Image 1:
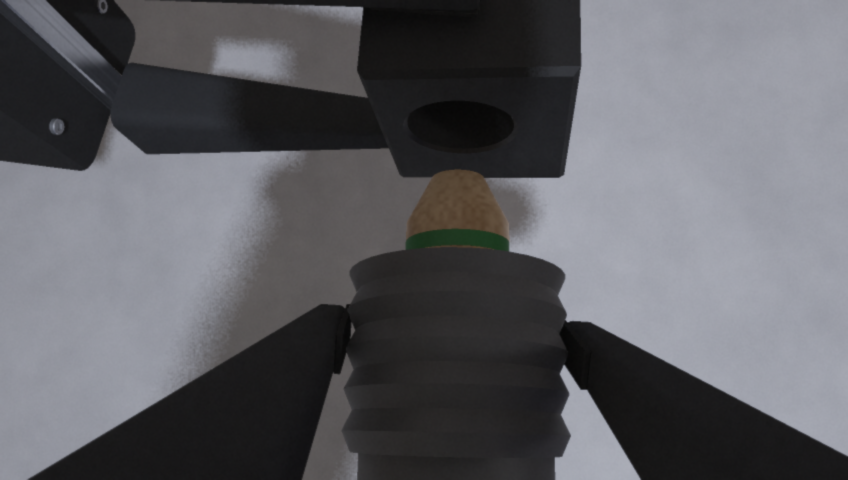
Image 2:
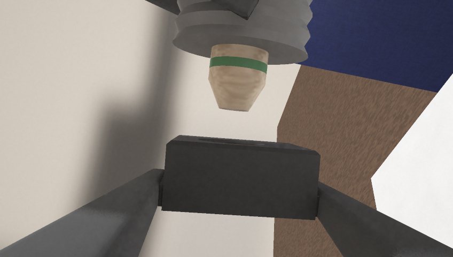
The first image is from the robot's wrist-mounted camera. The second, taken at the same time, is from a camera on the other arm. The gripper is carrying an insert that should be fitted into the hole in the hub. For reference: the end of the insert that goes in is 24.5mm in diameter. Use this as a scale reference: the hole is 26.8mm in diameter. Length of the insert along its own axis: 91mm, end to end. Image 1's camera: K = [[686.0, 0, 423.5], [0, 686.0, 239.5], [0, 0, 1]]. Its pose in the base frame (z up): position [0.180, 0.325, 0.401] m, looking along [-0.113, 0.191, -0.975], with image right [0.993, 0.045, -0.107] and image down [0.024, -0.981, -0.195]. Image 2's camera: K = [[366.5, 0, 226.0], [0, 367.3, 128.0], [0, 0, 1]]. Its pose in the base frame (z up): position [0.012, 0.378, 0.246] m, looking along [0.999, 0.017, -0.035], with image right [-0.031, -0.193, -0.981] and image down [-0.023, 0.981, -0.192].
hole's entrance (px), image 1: (460,129)
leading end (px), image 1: (457,179)
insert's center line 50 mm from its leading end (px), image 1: (456,388)
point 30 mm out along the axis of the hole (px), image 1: (455,243)
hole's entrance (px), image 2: (231,141)
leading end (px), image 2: (233,109)
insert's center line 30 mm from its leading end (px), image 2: (241,40)
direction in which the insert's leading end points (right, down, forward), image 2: [-0.11, 0.99, -0.01]
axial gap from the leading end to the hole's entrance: 13.7 mm
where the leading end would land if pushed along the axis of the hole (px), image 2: (231,141)
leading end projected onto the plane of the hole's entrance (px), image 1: (460,129)
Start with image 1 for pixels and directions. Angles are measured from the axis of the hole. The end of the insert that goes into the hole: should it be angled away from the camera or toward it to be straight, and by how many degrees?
Away from the camera, 2°
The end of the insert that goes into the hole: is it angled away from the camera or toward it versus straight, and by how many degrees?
Toward the camera, 2°
